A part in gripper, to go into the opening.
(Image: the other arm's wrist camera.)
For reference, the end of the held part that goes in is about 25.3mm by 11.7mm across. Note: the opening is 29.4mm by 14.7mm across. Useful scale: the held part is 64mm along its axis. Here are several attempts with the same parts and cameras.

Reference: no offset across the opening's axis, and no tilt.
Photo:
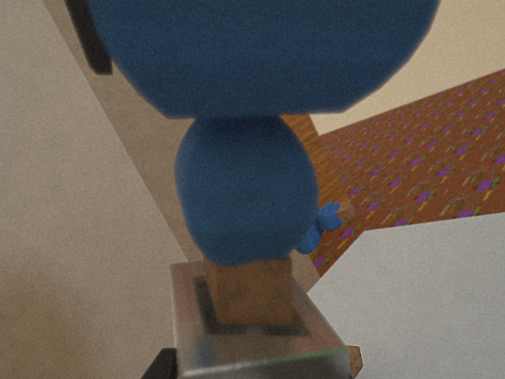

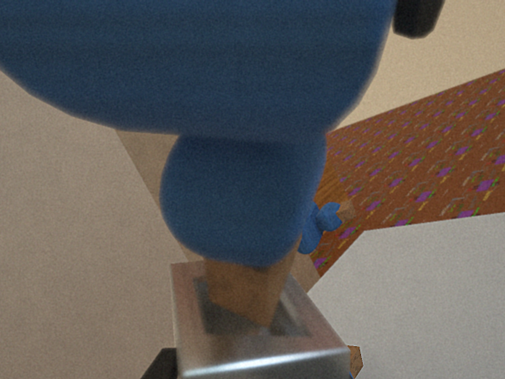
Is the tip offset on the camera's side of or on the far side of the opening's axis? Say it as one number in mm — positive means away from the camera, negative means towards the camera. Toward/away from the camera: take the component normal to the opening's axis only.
0.6

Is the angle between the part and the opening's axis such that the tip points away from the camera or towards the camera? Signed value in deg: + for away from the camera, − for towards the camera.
16

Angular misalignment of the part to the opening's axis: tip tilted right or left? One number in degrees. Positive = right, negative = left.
2
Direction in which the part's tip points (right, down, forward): [0.06, 0.86, 0.51]

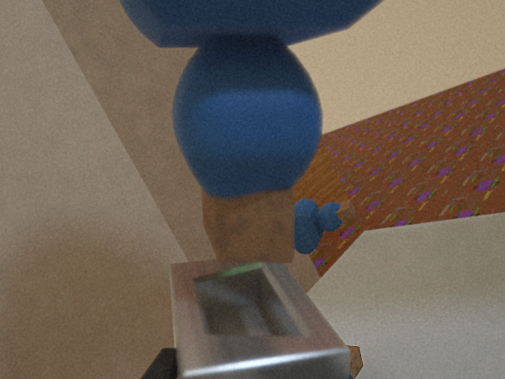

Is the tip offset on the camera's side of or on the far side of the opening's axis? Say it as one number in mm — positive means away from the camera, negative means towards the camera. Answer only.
0.0

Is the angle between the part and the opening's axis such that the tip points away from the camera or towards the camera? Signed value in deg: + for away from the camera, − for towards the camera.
0

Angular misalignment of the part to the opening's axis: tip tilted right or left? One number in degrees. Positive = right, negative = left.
0
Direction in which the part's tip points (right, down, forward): [0.02, 0.97, 0.26]

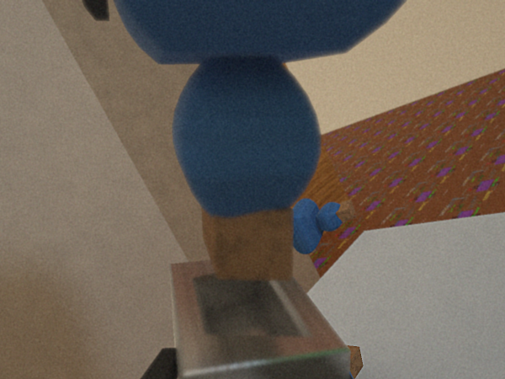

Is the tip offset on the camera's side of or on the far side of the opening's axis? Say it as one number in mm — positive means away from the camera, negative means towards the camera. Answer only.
0.0

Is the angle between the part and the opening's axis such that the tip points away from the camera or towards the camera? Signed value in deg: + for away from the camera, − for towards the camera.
0

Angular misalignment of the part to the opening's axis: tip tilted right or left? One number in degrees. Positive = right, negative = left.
0
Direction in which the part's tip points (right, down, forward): [0.01, 0.97, 0.26]

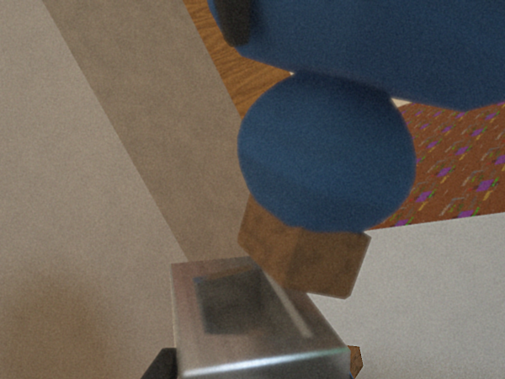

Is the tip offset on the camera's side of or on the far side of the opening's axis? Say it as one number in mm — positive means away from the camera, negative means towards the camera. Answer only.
1.3

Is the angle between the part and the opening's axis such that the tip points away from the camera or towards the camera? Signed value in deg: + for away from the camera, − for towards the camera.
-1

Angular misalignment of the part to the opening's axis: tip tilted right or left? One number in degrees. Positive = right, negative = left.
-17
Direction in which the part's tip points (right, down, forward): [-0.27, 0.93, 0.24]

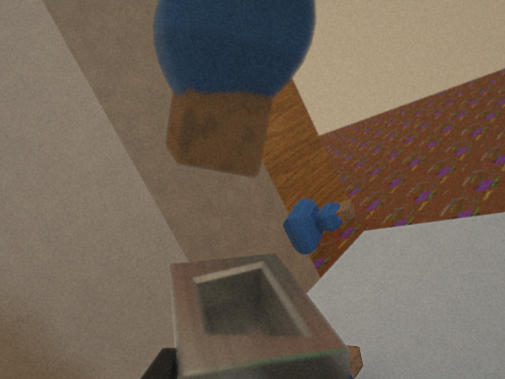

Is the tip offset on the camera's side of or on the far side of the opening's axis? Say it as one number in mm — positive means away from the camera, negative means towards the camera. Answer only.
-1.1

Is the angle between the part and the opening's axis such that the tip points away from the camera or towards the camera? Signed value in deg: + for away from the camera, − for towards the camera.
-2

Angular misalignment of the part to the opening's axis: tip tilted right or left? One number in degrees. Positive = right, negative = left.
-11
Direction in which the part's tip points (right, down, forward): [-0.18, 0.96, 0.21]

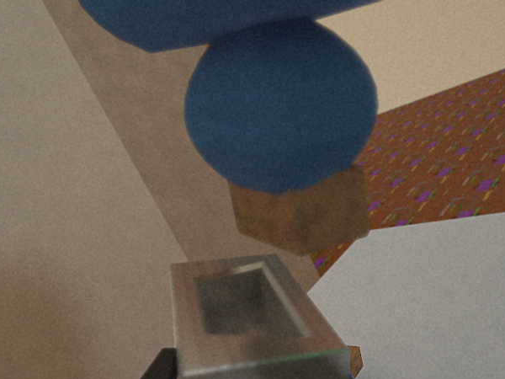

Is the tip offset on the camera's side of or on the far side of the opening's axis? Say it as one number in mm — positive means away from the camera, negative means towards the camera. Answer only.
-1.1

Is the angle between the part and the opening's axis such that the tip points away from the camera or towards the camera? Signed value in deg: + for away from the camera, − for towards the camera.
2

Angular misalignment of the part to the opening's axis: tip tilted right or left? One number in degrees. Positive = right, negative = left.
9
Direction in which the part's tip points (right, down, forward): [0.18, 0.94, 0.28]

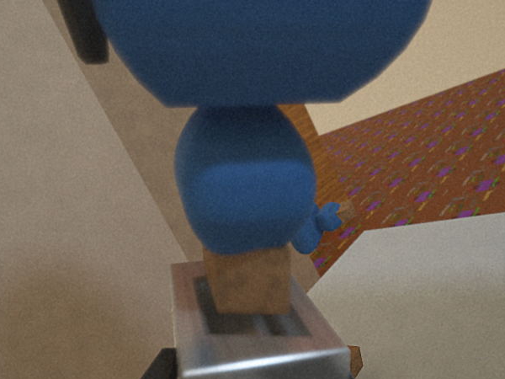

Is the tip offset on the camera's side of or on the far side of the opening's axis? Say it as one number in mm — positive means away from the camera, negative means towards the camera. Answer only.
1.3

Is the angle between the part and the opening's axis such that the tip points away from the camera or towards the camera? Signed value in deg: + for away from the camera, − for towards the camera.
0

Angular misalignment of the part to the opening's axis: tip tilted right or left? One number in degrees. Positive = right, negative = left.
0
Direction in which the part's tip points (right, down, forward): [0.02, 0.97, 0.26]
